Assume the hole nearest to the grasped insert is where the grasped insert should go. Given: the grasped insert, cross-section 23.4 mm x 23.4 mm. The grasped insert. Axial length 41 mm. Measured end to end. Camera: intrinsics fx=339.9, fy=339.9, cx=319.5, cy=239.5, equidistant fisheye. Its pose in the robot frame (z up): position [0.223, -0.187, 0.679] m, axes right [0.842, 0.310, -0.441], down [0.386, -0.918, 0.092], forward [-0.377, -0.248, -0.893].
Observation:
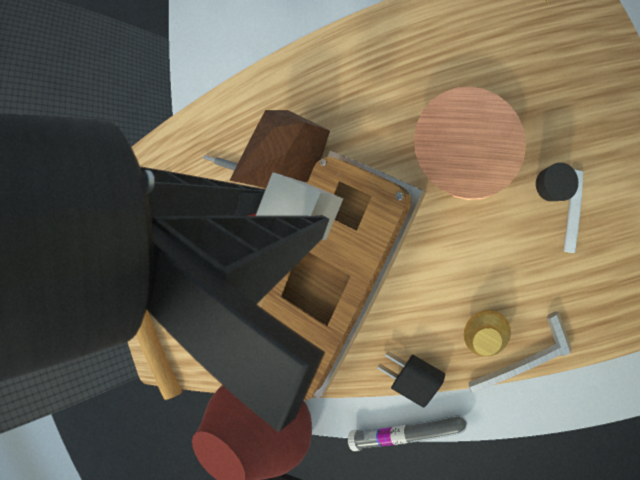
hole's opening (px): (347,205)
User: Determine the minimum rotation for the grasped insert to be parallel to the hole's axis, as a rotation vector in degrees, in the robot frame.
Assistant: [6, -8, 0]
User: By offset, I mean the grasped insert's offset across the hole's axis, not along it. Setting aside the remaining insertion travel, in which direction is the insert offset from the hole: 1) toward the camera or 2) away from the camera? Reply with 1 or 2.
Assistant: 2
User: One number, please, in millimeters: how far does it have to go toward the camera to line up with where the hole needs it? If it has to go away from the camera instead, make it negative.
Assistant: +3.9 mm
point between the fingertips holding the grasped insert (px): (296,213)
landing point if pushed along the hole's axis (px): (342,209)
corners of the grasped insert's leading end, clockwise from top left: (304,182), (343,198), (326,239), (288,221)
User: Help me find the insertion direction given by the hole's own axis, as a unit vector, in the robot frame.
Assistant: [0.00, 0.00, -1.00]
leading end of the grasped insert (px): (315,210)
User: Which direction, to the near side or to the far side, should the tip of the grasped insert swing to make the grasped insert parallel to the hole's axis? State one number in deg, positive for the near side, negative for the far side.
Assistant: 9
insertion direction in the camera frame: [0.44, -0.09, 0.89]
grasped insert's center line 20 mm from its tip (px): (302,209)
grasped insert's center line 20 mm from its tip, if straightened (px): (296,211)
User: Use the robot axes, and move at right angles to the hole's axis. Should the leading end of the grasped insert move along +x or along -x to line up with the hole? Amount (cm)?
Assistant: 0.28 cm +x
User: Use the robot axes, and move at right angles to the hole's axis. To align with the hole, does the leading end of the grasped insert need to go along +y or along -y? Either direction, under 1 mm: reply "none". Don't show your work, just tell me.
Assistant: +y
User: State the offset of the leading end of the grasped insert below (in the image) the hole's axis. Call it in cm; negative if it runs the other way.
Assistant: 0.24
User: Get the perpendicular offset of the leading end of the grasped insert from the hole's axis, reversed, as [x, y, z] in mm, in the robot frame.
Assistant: [2.8, 3.7, 0.0]
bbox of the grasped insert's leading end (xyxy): [288, 182, 343, 239]
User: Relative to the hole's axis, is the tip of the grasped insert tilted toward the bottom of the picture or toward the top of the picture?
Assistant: down
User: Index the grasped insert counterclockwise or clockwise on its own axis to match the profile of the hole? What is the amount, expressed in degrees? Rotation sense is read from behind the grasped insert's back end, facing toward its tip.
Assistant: 2 degrees clockwise
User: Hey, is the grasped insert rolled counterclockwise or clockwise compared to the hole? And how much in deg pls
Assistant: 2 degrees counterclockwise
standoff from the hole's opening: 3.76 cm
